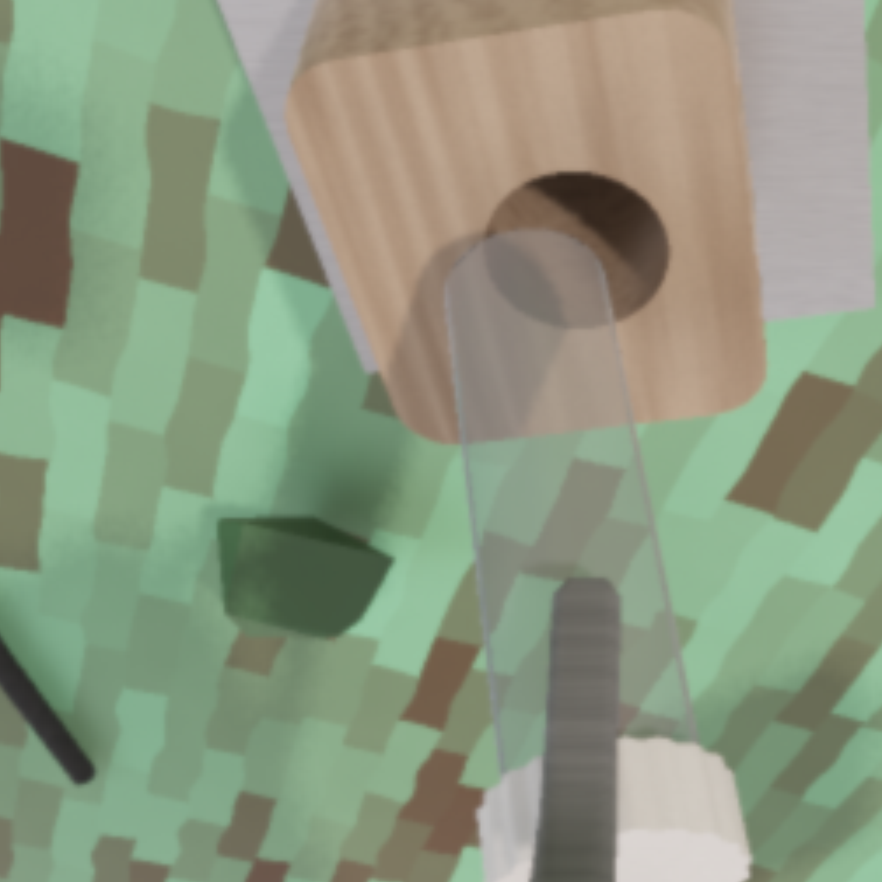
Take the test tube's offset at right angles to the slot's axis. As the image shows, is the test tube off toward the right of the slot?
No

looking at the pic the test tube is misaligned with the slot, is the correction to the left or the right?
to the right

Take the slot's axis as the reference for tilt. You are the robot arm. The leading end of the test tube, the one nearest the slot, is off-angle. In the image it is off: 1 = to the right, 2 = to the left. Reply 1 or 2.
2

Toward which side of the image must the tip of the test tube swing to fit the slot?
Right

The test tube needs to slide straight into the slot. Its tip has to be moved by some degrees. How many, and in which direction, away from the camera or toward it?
6 degrees, away from the camera.

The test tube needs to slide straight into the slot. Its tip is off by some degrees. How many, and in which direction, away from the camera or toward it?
6 degrees, toward the camera.
